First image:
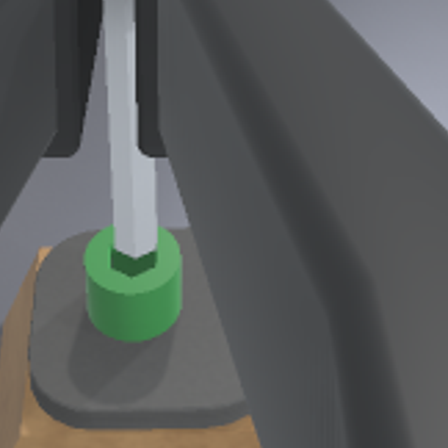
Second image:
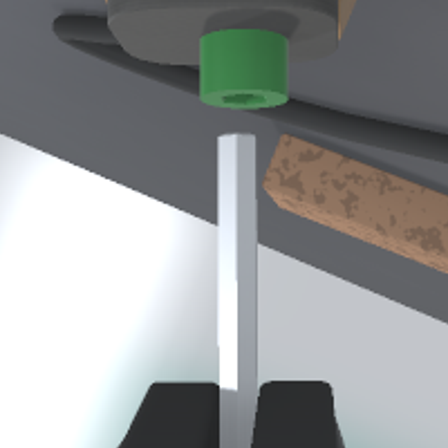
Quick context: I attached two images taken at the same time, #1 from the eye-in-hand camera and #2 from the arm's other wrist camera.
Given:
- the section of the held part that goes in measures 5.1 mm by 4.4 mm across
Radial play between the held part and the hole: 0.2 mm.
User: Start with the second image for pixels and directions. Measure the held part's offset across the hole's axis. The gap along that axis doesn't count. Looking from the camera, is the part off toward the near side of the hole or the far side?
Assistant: Near side

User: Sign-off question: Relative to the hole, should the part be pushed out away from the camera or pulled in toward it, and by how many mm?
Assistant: Out away from the camera, 2.9 mm

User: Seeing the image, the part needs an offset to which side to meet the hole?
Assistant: The right

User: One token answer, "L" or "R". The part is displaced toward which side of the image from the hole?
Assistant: L
